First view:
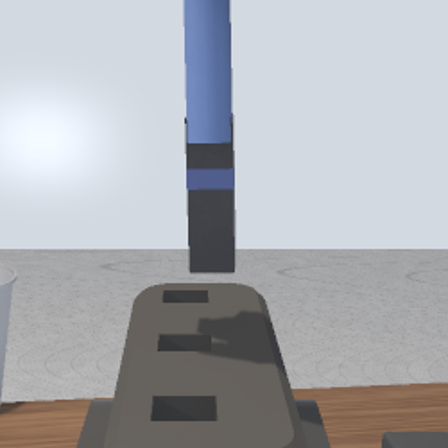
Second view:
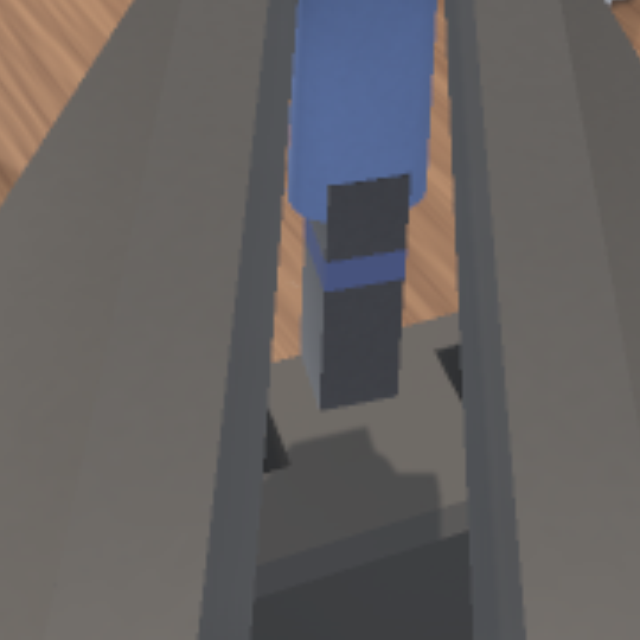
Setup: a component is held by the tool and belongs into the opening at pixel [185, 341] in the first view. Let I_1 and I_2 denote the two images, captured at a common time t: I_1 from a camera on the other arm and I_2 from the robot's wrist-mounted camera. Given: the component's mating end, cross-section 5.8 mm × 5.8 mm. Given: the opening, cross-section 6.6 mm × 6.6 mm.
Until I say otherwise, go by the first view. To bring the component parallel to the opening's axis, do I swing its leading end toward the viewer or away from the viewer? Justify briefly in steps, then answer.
If it were straight, the component would be seen about 76° from end-on
It's seen about 78° from end-on
Its tail end leans 78 - 76 = 2° away from the viewer, so its leading end points toward the viewer
Answer: Away
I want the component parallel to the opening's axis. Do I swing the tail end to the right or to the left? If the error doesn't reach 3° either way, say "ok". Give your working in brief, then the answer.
Leading end at (213, 268)
30 mm back along its center line: (207, 28)
If it were straight, that would be at (213, 28)
The difference has a component of 5.7 px to the left
At about 8.22 px/mm, that's 5.7 / 8.22 = 0.7 mm
Its tail end leans asin(0.7 / 30) = 1° that way, so its leading end points to the right
Answer: ok
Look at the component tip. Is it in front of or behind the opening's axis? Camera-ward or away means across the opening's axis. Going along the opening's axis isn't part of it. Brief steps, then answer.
The first view: leading end at (213, 268), opening at (185, 341)
The second view: leading end at (347, 376), opening at (235, 442)
Let g be the gap along the axis, d the offset away from the first view's camera, and s the offset to the right in the first view
s ≈ 3.6 mm
In the first view it looks 9.6 mm out along the axis: 0.95 g + 0.32 d - 0.01 s = 9.6
In the second view it looks 8.3 mm across the axis (right is positive): 0.97 d + 0.26 s = 8.3
Solving: g = 7.6 mm, d = 7.6 mm
Answer: Behind
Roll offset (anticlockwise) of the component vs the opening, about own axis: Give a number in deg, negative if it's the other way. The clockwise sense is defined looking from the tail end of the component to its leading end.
-4
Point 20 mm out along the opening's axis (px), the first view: (184, 182)
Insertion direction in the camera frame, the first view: [0.00, 0.96, 0.30]
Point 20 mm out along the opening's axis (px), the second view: (232, 231)
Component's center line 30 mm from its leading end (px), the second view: (365, 25)
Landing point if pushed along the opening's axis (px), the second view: (346, 452)
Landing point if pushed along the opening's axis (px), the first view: (213, 323)
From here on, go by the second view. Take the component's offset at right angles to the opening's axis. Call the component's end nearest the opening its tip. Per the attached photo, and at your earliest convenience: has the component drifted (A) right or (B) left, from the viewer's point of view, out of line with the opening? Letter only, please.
A
